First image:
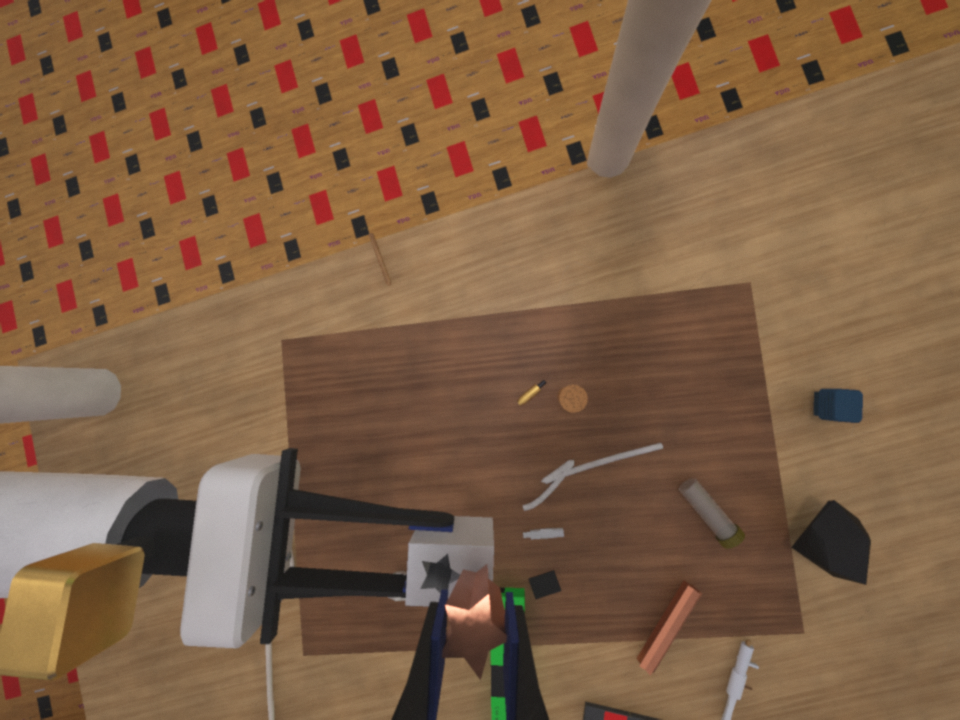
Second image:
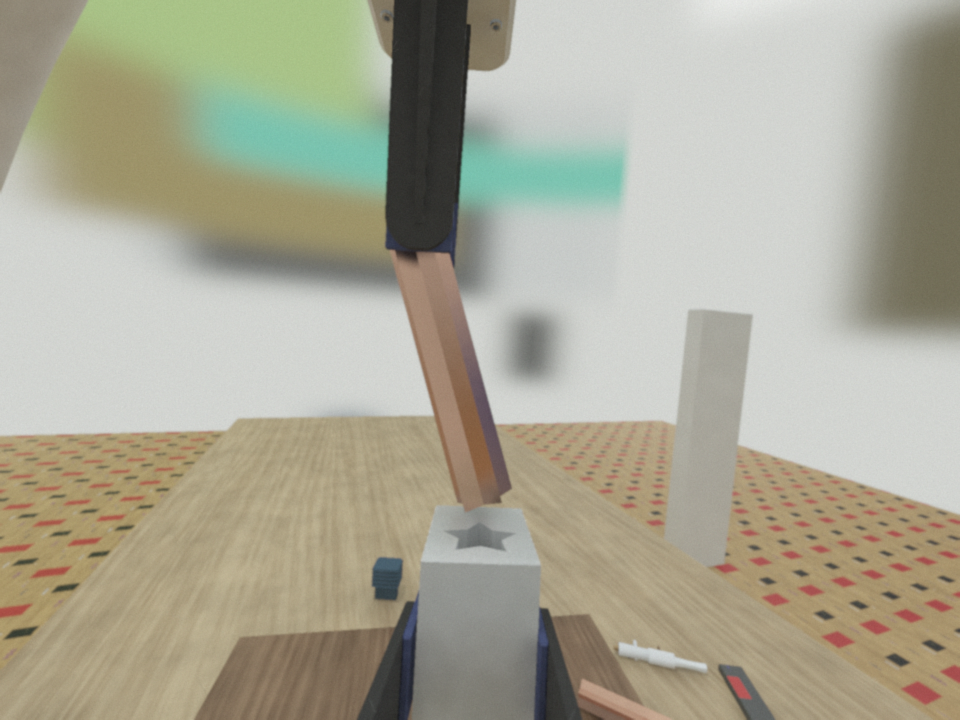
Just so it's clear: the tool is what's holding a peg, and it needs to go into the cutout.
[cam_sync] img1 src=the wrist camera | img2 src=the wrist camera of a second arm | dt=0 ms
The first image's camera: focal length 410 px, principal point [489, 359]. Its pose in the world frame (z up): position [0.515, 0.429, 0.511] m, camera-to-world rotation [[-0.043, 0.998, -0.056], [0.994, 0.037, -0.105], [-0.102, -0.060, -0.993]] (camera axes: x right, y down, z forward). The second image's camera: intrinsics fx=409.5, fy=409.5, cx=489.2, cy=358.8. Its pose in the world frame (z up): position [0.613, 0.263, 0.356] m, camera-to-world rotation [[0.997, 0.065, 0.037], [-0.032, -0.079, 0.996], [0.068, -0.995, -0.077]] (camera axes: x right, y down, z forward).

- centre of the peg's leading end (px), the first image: [478, 585]
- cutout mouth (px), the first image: [439, 575]
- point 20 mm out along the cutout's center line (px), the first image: [435, 594]
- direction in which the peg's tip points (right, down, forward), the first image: [-0.01, 0.37, 0.93]
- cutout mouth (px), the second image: [480, 536]
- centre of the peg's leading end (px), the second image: [484, 498]
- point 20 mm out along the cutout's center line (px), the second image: [483, 471]
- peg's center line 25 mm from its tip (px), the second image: [466, 431]
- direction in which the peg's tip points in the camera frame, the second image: [0.26, 0.97, -0.01]
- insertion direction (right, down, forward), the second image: [-0.05, 1.00, -0.03]
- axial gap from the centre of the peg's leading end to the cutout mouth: 0.005 m
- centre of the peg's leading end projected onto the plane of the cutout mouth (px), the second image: [483, 513]
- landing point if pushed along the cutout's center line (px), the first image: [478, 580]
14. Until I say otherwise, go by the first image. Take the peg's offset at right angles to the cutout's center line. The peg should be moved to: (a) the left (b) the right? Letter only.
a
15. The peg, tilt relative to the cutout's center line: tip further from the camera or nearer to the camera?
further
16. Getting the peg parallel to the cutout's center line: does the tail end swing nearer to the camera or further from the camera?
further
